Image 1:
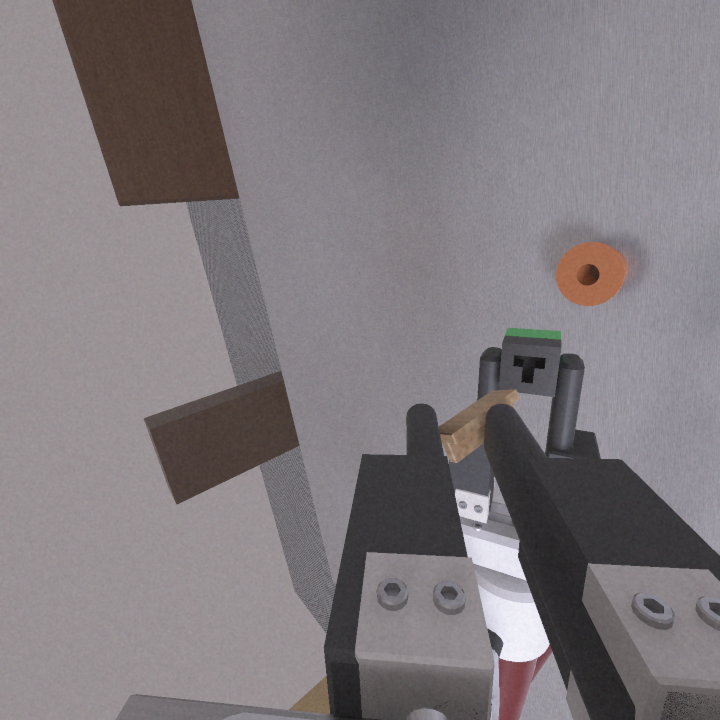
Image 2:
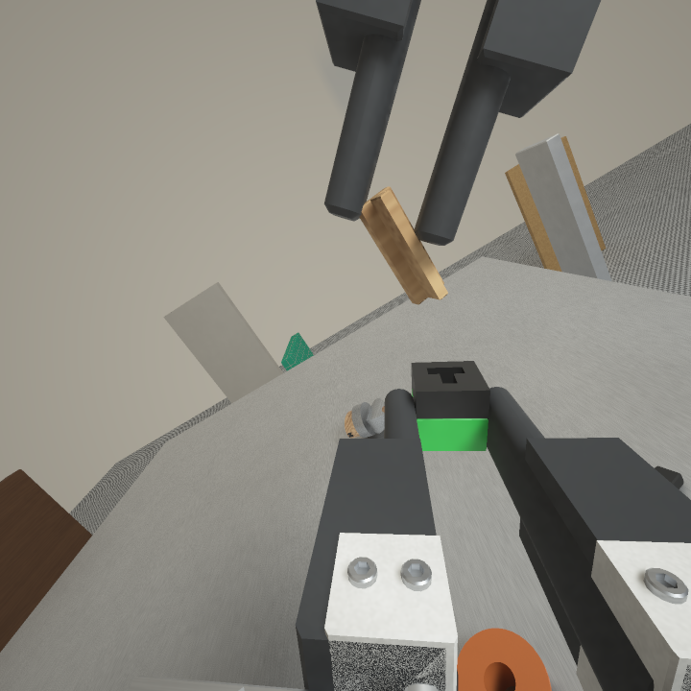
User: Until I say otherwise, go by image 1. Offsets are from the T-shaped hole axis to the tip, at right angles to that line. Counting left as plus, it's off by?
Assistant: 4.6 mm

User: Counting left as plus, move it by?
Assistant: -4.6 mm

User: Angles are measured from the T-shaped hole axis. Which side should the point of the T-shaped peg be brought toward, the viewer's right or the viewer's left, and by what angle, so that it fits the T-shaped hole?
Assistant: The viewer's left, 28°

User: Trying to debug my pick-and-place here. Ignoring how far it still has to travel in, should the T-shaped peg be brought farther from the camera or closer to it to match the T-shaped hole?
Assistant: Closer

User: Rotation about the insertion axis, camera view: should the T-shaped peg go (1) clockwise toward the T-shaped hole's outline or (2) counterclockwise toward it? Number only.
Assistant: 1

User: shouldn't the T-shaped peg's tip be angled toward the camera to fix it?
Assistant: no
